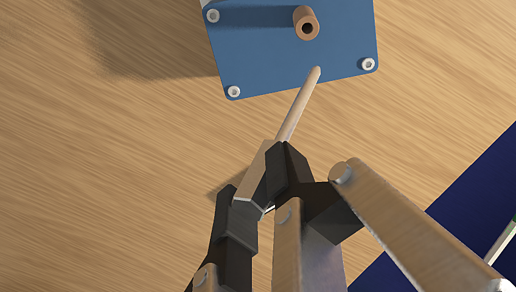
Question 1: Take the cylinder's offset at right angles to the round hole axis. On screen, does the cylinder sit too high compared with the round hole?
No

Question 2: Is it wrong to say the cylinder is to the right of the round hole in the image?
No

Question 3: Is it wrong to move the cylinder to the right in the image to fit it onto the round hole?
Yes

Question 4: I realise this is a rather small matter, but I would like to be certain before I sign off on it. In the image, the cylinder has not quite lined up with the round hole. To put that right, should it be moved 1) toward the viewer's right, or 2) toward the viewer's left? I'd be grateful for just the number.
2

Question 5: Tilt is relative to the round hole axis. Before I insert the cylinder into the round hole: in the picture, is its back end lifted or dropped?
Dropped

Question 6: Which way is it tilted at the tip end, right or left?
right

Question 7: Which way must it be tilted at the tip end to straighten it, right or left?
left

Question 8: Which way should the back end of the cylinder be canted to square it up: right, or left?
It should be canted right.
